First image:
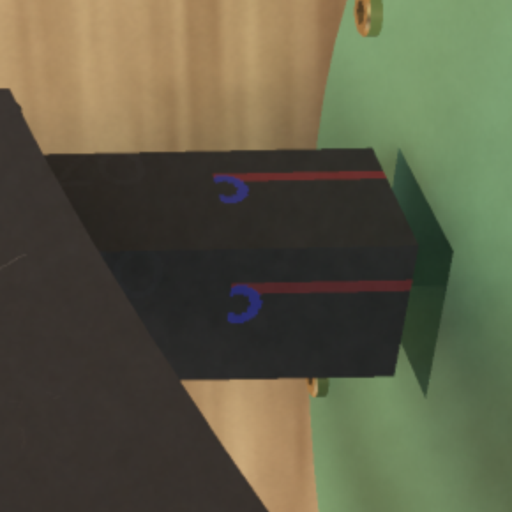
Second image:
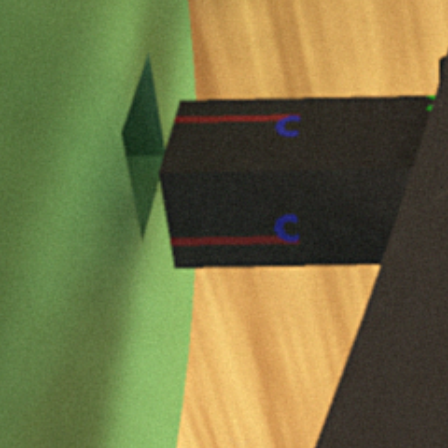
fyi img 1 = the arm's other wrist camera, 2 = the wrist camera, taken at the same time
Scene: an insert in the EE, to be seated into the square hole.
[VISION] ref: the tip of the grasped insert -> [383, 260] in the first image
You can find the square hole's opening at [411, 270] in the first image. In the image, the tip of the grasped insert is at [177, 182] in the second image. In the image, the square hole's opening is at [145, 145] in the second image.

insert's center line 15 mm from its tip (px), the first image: [219, 263]
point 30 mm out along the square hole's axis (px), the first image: [95, 276]
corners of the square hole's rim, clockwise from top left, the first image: [398, 146], [453, 251], [425, 399], [376, 286]
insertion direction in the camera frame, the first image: [1.00, -0.02, -0.01]
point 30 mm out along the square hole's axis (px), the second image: [384, 140]
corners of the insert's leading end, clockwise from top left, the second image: [179, 99], [193, 191], [174, 268], [158, 172]
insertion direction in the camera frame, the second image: [-1.00, 0.02, 0.01]
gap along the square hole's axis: 4.0 mm
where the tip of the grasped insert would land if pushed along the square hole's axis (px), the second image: [144, 183]
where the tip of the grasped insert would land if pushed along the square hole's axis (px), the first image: [427, 259]
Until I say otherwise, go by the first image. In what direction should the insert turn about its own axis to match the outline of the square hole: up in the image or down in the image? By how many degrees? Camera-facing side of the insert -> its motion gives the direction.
1.4° up
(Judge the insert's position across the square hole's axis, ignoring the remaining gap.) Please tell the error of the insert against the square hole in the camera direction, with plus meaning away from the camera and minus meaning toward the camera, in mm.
-4.7 mm
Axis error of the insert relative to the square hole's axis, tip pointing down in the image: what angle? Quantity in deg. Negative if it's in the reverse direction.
0.0
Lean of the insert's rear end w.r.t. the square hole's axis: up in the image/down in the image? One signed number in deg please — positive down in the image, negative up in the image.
0.0
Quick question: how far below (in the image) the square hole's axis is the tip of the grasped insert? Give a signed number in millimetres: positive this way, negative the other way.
-1.0
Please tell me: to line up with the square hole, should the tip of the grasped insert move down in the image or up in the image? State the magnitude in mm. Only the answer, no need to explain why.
1.0 mm down
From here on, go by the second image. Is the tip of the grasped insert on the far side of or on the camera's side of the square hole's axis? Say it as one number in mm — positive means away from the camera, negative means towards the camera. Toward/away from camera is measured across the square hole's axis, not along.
-0.2
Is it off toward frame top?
No
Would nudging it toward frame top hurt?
No
